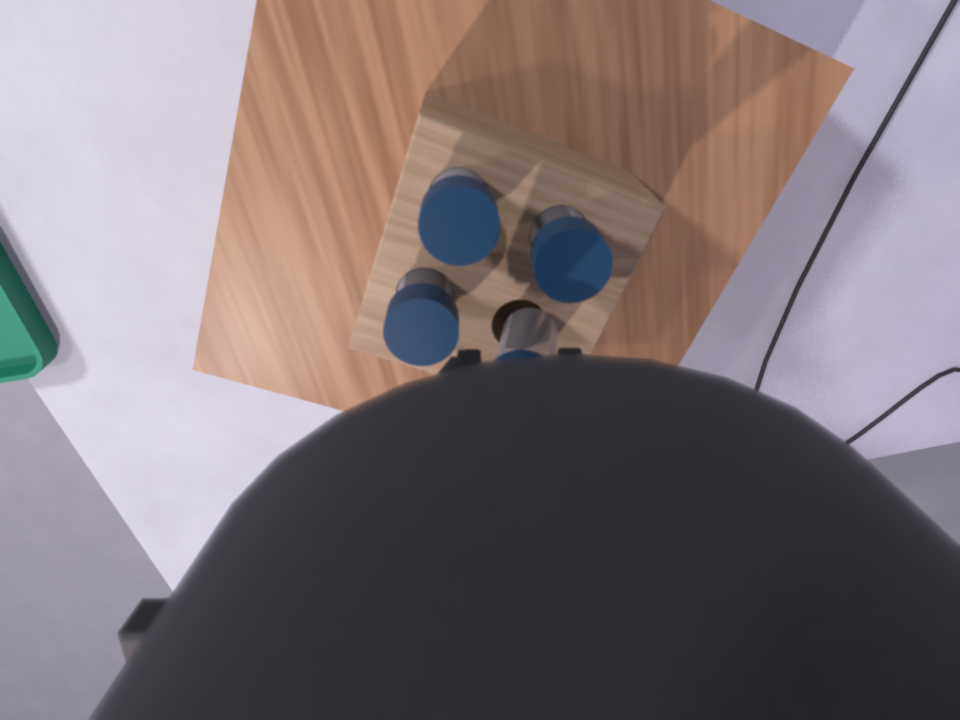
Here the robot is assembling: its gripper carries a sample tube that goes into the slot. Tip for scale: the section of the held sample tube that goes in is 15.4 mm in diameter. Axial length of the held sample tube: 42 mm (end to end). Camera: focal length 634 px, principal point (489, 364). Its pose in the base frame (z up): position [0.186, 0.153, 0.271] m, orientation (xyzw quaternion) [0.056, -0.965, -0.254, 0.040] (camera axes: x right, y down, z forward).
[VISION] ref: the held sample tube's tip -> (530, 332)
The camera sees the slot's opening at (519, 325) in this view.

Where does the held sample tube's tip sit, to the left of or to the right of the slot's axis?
right
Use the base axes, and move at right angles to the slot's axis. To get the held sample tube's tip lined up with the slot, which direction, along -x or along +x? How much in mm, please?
+x, 3.0 mm
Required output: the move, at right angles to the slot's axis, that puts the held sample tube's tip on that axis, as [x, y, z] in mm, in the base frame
[3.0, -0.7, 0.0]
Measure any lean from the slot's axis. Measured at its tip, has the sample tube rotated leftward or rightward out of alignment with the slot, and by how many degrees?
Rightward, 8°
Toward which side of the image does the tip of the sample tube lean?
Right
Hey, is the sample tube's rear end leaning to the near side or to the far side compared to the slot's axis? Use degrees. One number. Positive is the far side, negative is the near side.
-6
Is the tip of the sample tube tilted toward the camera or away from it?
away
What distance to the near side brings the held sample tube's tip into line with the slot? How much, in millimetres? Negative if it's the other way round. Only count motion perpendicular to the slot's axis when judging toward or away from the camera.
+1.7
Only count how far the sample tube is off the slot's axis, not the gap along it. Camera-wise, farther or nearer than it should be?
Farther
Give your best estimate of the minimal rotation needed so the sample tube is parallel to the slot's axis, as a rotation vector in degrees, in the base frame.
[-3, -10, 0]
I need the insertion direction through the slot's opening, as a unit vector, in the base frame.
[0.00, 0.00, -1.00]
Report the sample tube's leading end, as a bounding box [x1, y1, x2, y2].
[505, 309, 554, 354]
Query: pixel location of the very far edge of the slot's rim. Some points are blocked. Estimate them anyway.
(524, 349)
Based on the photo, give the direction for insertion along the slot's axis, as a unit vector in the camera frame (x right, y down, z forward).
[-0.05, -0.49, 0.87]
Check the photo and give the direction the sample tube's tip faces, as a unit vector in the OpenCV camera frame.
[0.11, -0.43, 0.89]
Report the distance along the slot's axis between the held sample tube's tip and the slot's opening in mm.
2.4 mm
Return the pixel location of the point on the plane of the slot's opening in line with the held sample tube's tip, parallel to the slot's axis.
(529, 328)
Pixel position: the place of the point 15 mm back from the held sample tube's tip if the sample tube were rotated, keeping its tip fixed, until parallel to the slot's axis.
(536, 357)
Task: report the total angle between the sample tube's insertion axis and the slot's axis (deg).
10°
